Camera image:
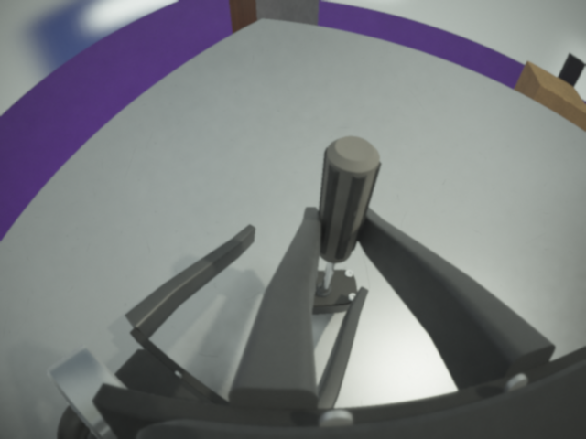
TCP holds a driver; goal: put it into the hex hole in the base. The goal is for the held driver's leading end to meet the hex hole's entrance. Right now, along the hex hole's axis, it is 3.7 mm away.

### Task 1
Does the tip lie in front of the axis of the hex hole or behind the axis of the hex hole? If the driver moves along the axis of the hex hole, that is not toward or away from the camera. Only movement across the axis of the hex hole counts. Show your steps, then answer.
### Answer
Tip at [324, 289], hex hole at [323, 288]
Gap along the axis ≈ 3.7 mm
Pushed straight in, it lands at [324, 291]
Its miss has a component of 2.7 px toward the viewer
Scale that way ≈ 1.17 px/mm
Offset = 2.7 / 1.17 = 2.3 mm
Answer: in front
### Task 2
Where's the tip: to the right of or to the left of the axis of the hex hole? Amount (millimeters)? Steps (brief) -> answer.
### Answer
Tip at [324, 289], hex hole at [323, 288]
Gap along the axis ≈ 3.7 mm
Pushed straight in, it lands at [324, 291]
Its miss has a component of 1.3 px to the right
Scale that way ≈ 1.25 px/mm
Offset = 1.3 / 1.25 = 1.0 mm
Answer: right, 1.0 mm
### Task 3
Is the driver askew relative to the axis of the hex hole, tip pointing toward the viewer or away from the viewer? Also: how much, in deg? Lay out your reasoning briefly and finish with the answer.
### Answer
Tip at [324, 289]
50 mm back along its center line: [331, 259]
If it were straight, that would be at [332, 262]
The difference has a component of 2.8 px away from the viewer
At about 1.41 px/mm, that's 2.8 / 1.41 = 2.0 mm
Its tail end leans asin(2.0 / 50) = 2° that way, so its tip points toward the viewer
Answer: toward, 2°
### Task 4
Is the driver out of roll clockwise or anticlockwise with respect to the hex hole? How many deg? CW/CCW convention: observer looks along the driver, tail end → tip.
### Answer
Unclear from this view: probably between 25° clockwise and 7° anticlockwise. I'd look again from closer, or from another side.
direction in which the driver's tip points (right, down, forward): [0.00, 0.60, 0.80]
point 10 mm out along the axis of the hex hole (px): [325, 284]
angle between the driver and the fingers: 54°
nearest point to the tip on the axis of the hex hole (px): [324, 287]
